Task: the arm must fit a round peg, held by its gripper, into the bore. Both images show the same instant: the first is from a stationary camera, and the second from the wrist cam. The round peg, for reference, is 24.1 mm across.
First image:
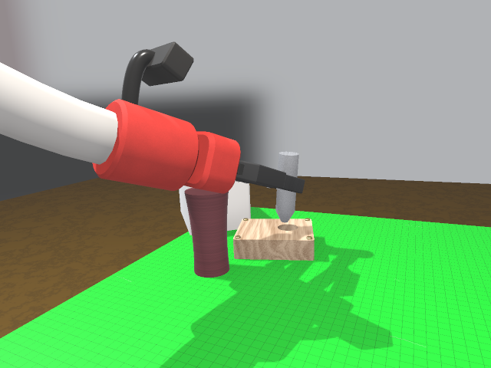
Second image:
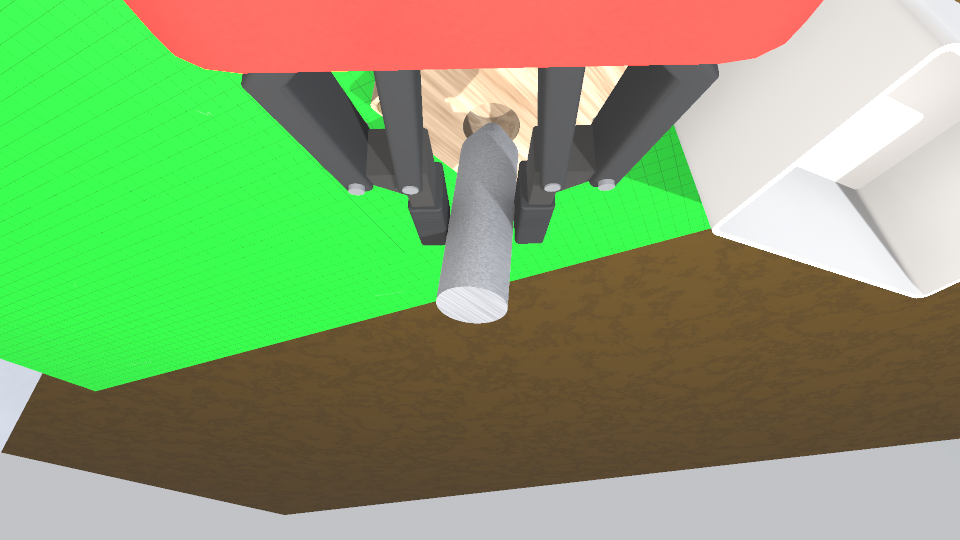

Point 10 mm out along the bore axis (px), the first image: [287, 219]
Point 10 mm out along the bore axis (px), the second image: [491, 141]
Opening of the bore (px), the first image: [287, 227]
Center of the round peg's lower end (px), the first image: [284, 221]
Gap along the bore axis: 9.5 mm
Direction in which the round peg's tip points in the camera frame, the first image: [-0.03, 0.96, 0.28]
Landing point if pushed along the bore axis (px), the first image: [284, 228]

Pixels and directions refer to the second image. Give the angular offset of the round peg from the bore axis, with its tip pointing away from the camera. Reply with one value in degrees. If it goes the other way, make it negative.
0

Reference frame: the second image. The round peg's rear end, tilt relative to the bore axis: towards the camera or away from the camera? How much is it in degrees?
0°
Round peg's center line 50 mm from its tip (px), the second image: [481, 218]
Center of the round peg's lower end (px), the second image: [492, 130]
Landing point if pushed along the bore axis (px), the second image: [491, 116]
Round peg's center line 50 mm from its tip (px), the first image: [286, 183]

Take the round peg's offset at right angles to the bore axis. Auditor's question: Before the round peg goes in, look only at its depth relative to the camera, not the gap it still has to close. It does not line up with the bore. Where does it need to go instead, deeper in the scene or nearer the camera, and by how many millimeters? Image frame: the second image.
Deeper in the scene, 5.6 mm

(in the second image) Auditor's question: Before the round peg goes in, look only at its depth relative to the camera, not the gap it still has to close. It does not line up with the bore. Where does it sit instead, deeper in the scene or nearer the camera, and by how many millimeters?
Nearer the camera, 5.6 mm
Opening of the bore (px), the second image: [491, 126]

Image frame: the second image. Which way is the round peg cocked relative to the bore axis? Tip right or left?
Right

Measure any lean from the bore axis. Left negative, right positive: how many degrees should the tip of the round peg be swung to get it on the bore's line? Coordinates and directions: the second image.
-6°
